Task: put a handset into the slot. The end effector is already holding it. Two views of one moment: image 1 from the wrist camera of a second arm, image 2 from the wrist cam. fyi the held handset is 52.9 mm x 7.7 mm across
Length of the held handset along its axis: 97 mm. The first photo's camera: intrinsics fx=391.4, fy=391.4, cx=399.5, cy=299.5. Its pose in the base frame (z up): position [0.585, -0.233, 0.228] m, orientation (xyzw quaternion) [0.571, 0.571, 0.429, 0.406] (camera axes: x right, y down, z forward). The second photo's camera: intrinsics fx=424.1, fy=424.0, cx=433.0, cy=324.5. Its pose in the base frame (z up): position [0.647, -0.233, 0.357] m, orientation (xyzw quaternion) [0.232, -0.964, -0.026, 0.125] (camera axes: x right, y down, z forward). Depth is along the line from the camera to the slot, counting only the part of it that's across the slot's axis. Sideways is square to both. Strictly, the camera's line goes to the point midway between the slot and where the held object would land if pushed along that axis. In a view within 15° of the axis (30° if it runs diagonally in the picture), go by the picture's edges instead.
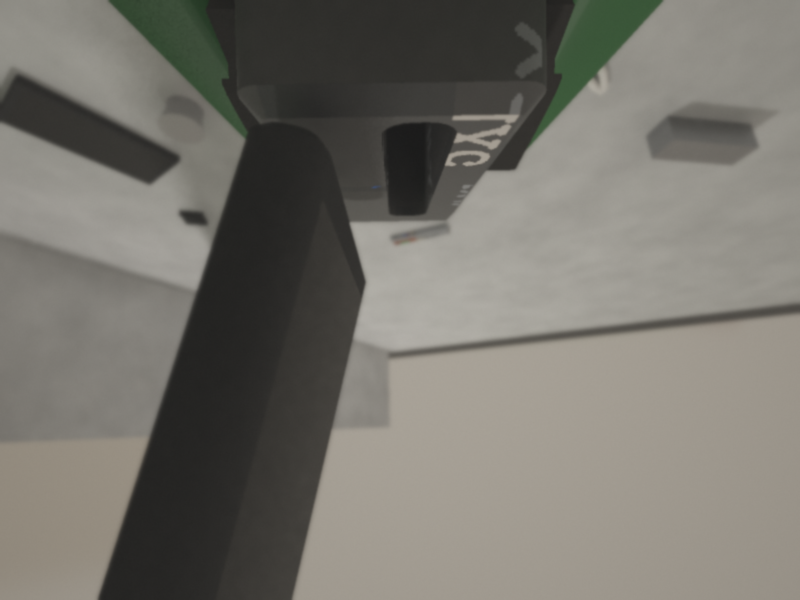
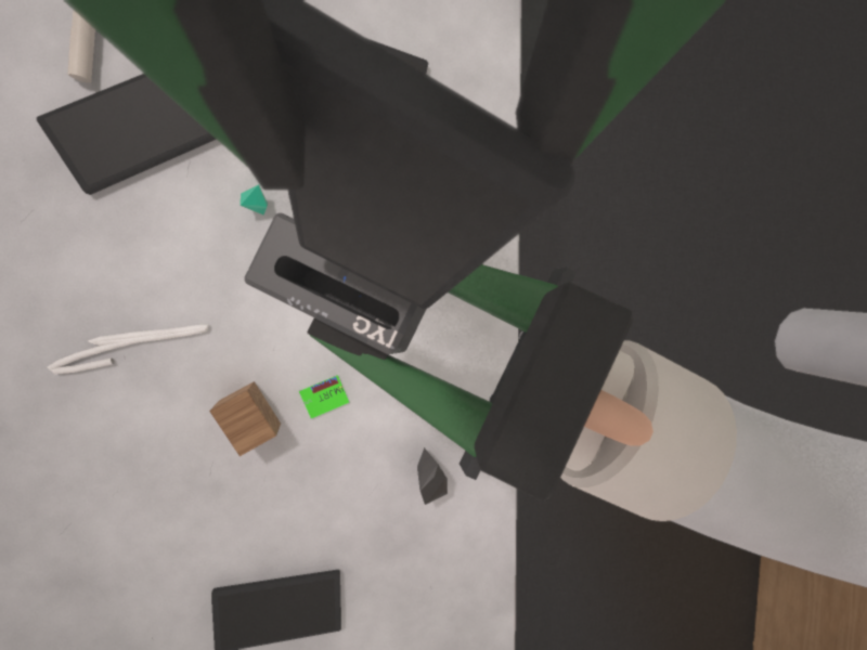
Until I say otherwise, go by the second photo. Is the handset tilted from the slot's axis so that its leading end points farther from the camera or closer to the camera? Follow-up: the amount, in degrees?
13 degrees farther

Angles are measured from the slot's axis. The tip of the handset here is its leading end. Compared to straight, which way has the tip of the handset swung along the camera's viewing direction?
Away from the camera

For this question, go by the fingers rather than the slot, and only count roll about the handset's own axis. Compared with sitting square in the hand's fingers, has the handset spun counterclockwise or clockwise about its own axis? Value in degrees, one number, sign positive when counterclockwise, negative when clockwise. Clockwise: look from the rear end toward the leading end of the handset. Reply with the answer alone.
-27

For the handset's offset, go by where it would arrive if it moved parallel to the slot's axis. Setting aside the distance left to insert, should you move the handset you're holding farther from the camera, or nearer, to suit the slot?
Farther

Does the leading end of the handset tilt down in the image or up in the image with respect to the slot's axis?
Down

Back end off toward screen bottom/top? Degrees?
Toward screen top, 14°
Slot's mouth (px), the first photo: (411, 187)
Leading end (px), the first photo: (332, 231)
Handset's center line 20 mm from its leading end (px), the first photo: (298, 363)
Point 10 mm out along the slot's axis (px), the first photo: (412, 244)
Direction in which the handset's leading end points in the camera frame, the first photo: [0.20, -0.96, 0.20]
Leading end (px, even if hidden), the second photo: (368, 270)
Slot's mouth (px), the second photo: (335, 292)
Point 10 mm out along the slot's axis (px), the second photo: (327, 288)
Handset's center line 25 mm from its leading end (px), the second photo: (375, 248)
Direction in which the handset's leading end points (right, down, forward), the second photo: [-0.23, 0.14, 0.96]
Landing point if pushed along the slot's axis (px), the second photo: (373, 274)
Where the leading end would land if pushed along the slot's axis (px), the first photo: (331, 171)
